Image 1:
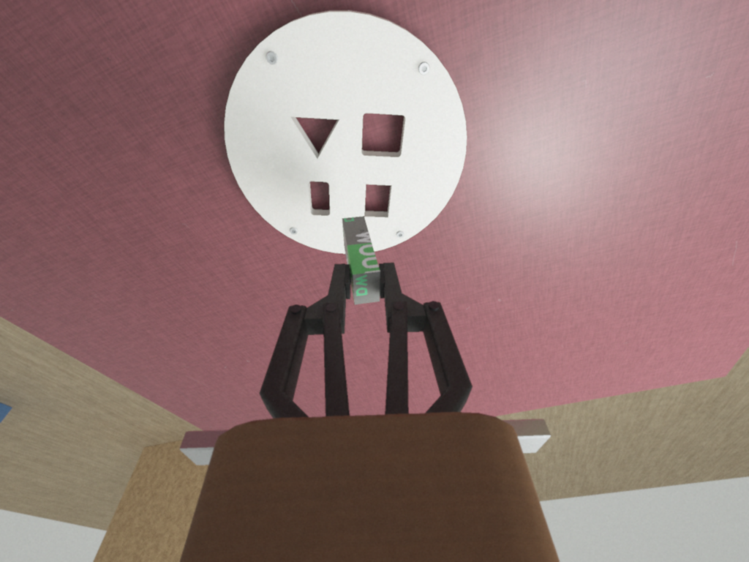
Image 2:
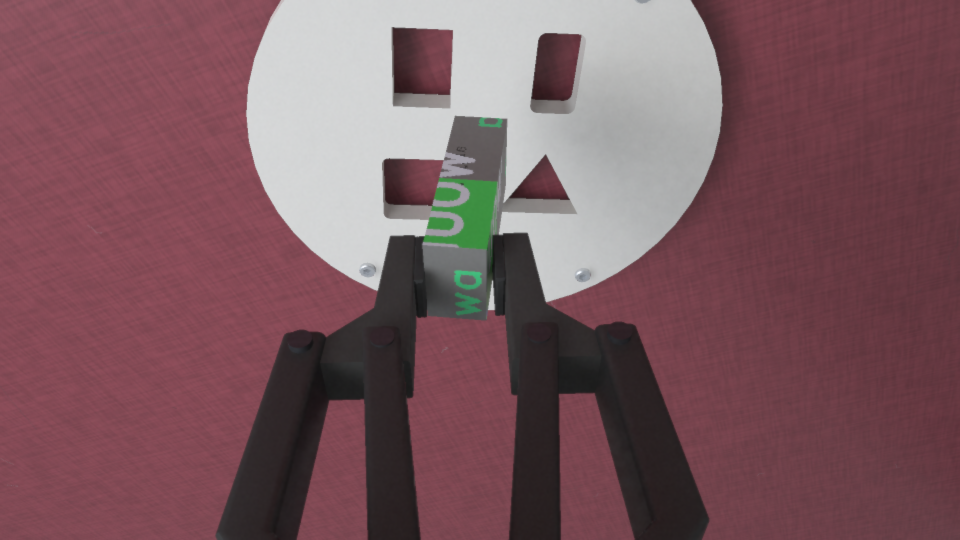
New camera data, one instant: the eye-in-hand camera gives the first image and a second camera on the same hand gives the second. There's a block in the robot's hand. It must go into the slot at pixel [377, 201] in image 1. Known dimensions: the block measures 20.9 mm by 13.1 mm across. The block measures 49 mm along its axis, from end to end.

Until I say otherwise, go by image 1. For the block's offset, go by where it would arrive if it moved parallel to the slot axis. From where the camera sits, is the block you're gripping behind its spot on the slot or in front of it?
In front
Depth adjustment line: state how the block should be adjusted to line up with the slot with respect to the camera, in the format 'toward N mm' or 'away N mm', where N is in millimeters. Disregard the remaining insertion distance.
away 3 mm
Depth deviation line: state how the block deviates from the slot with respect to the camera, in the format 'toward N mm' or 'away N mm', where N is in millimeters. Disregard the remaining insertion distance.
toward 3 mm
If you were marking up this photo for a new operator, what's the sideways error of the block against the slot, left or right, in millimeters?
Left, 16 mm
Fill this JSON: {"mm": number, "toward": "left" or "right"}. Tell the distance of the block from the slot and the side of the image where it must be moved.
{"mm": 16, "toward": "right"}
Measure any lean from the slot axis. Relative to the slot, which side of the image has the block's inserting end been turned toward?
Left
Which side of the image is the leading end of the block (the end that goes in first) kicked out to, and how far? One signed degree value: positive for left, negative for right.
8°
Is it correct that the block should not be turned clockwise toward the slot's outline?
No
